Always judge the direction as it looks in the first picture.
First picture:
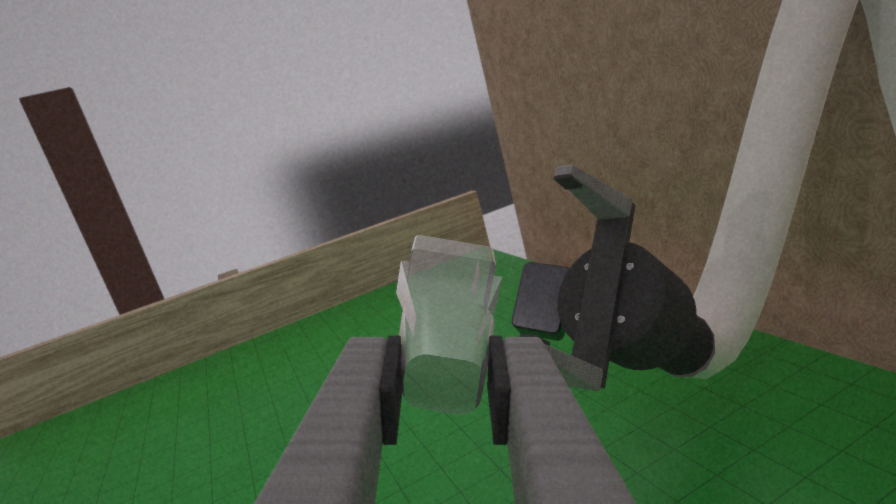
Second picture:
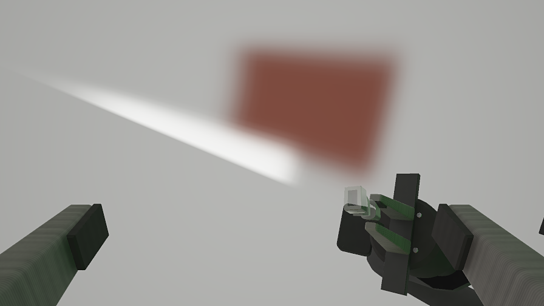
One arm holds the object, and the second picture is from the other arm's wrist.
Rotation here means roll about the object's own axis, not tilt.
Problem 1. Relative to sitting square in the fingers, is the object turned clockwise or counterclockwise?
Clockwise
